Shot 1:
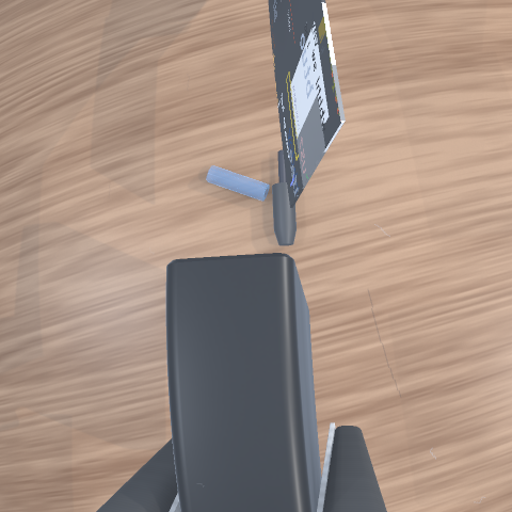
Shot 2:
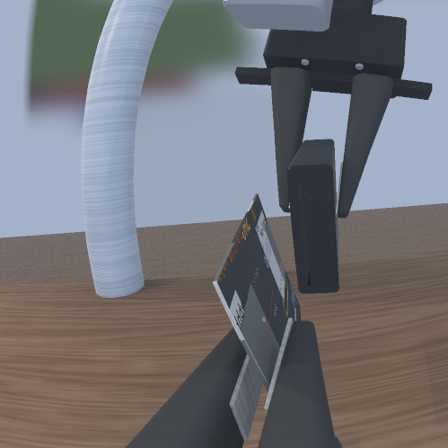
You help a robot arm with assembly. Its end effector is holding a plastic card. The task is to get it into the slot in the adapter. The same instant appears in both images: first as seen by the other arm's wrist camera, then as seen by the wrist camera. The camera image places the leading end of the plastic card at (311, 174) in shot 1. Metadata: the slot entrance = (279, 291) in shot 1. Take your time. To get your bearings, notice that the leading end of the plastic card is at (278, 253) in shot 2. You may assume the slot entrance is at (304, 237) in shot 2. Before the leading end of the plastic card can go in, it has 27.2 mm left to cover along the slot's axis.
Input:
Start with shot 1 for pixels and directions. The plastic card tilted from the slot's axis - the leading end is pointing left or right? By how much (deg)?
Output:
right, 6°

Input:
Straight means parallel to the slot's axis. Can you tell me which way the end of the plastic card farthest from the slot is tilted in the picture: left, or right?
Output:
Left

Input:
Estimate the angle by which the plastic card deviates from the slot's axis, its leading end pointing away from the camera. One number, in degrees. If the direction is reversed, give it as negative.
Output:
+4

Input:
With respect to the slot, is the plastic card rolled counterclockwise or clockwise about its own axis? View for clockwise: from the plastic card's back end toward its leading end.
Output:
counterclockwise

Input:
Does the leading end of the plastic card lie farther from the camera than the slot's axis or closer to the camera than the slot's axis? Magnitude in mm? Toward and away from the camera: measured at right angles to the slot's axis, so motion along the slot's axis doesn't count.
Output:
closer, 5 mm

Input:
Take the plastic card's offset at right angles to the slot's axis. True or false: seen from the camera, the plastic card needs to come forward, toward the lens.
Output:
False

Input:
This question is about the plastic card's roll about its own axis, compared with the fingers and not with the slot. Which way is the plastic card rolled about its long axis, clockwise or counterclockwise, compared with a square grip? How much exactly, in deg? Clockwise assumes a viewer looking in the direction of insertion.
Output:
counterclockwise, 16°
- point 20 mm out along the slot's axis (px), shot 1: (277, 210)
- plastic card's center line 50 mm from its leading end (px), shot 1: (290, 14)
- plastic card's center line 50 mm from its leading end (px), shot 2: (272, 310)
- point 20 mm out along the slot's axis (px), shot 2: (300, 254)
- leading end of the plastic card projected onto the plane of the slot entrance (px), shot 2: (286, 229)
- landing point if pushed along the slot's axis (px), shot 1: (315, 286)

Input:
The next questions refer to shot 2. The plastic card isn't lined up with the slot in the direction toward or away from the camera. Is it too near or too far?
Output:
Too near
